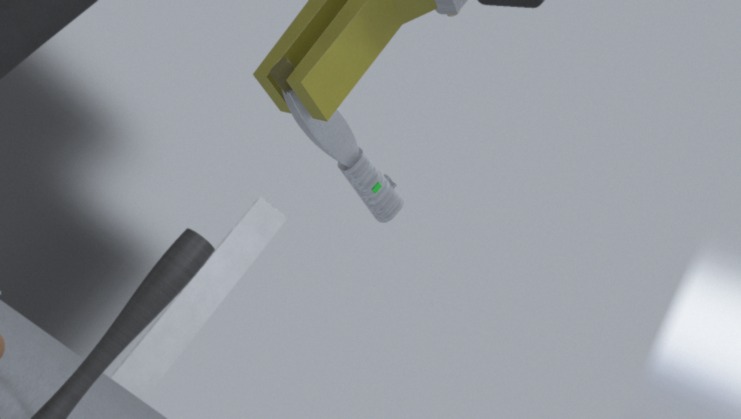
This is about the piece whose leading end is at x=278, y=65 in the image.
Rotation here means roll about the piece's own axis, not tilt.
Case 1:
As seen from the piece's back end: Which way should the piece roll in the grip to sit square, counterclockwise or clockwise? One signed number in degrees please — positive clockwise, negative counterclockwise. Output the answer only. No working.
13
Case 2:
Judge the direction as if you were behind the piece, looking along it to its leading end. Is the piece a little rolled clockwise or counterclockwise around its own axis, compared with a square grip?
Counterclockwise
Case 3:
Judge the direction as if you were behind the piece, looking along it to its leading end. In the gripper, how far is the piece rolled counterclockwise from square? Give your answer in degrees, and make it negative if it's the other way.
13
